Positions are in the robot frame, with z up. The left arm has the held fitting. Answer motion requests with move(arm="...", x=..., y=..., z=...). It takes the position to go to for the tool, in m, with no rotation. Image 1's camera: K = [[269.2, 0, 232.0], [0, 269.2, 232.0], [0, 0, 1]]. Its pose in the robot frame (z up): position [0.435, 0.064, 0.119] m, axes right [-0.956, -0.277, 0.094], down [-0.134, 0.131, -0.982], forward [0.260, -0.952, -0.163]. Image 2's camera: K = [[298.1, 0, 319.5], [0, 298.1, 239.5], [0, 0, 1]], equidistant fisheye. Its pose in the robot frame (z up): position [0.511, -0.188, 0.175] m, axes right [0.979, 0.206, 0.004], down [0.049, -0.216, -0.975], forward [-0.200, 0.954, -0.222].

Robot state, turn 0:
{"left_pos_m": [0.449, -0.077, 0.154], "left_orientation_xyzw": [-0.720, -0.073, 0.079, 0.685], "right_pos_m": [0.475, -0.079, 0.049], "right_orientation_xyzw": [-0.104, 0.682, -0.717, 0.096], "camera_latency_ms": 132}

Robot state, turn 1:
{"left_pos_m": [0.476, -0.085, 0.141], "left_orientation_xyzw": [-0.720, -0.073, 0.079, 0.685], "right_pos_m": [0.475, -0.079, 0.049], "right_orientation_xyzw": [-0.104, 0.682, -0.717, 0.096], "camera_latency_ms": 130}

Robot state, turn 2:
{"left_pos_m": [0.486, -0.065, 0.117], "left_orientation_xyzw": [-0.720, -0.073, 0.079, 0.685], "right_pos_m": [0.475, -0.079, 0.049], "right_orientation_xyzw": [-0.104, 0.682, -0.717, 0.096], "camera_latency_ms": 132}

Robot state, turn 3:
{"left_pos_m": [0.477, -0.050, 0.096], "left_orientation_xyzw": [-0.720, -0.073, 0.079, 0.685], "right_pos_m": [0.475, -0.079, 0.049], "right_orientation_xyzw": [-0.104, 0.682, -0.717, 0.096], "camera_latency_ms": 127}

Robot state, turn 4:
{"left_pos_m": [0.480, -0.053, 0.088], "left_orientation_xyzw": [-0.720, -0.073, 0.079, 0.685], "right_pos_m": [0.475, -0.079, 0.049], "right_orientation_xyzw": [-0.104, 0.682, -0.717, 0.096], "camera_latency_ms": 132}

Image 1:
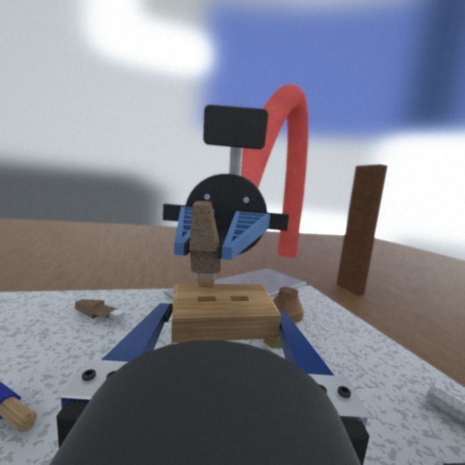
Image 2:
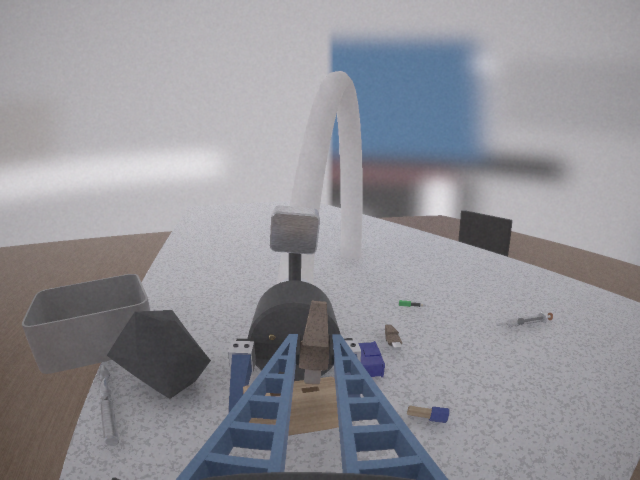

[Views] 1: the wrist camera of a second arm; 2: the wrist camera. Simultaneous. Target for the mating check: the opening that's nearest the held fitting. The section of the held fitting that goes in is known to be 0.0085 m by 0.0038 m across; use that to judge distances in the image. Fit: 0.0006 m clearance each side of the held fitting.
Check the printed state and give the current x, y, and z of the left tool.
[0.480, -0.053, 0.088]
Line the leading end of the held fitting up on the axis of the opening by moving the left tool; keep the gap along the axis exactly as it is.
move(arm="left", x=0.479, y=-0.050, z=0.088)
